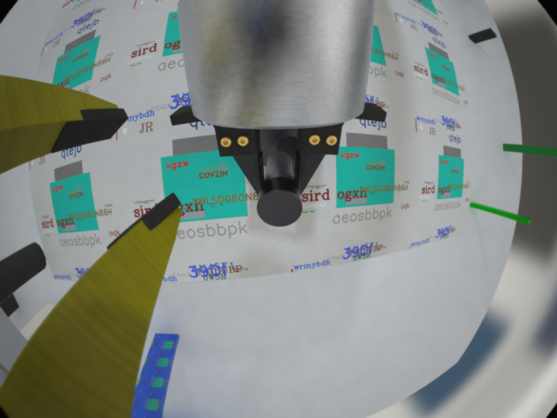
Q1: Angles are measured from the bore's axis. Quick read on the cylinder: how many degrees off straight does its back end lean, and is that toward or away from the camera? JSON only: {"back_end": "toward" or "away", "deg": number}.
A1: {"back_end": "toward", "deg": 9}
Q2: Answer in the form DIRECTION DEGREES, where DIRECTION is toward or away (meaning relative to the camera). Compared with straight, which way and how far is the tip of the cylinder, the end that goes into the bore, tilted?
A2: away 9
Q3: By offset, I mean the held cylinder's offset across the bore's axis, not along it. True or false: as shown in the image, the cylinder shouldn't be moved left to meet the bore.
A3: True
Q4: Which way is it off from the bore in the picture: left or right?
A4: Left
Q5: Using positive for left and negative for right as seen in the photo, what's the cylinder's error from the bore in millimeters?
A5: +10 mm
